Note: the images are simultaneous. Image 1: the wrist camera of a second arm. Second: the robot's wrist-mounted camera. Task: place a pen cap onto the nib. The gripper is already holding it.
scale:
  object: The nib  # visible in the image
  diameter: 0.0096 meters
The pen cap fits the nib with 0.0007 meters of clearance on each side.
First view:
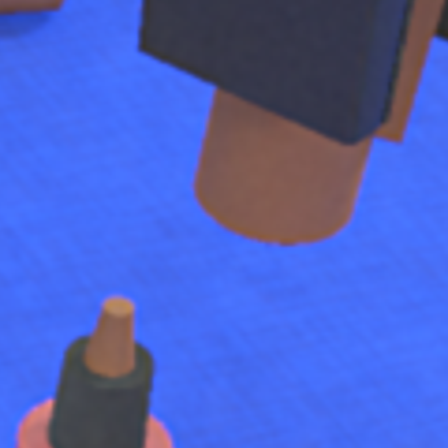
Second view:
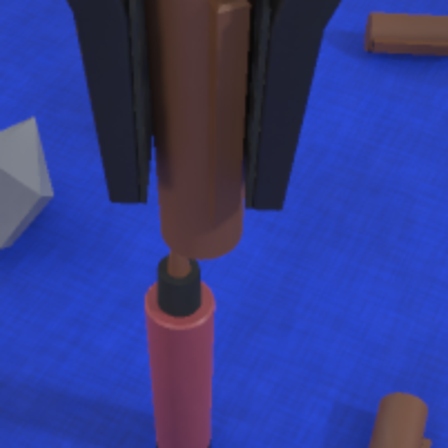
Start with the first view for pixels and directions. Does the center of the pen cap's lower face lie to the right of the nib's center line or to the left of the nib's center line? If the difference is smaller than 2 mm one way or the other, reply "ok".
Right
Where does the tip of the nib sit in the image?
(118, 305)
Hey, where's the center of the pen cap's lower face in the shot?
(272, 198)
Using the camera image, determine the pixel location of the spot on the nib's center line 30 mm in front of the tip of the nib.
(168, 18)
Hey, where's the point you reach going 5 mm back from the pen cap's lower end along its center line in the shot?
(284, 150)
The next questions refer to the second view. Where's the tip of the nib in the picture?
(178, 246)
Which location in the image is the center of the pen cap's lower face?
(201, 229)
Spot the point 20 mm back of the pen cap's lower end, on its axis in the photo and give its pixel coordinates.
(200, 133)
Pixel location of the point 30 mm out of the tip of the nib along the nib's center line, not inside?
(174, 110)
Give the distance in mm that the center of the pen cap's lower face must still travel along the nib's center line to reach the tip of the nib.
15.0 mm
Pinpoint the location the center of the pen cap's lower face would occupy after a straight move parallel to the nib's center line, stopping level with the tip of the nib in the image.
(201, 288)
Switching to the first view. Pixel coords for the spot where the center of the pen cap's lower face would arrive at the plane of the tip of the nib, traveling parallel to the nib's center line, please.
(242, 335)
